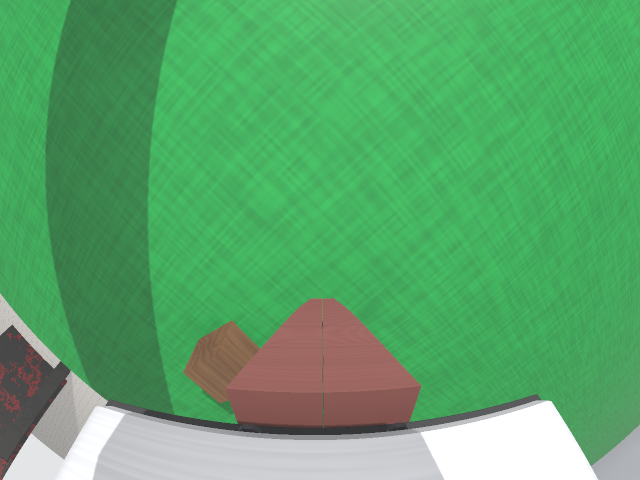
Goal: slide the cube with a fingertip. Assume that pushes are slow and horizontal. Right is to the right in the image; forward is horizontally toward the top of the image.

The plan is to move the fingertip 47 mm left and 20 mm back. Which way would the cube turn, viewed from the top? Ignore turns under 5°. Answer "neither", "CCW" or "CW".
CCW

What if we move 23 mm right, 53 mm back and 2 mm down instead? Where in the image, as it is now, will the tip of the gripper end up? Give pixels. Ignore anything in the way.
(364, 387)

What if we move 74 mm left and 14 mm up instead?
(149, 322)
